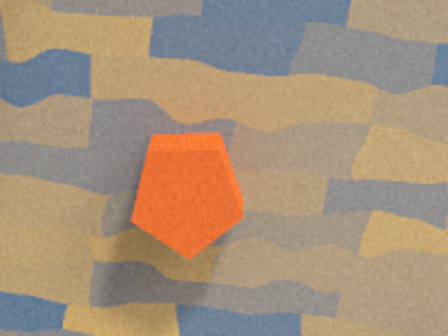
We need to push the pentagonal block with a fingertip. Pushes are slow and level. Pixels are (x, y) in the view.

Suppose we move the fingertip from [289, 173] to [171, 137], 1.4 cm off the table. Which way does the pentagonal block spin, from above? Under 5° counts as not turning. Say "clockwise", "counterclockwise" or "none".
counterclockwise
